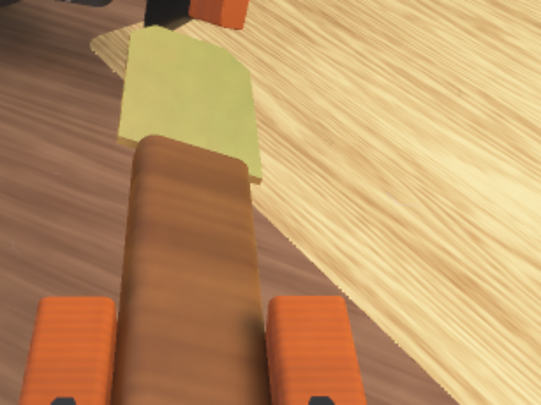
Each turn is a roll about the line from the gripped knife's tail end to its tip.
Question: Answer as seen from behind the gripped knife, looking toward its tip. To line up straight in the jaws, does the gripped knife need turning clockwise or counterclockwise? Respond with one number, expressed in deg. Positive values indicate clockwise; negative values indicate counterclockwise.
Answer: -19.7
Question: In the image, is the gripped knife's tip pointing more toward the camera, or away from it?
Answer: away
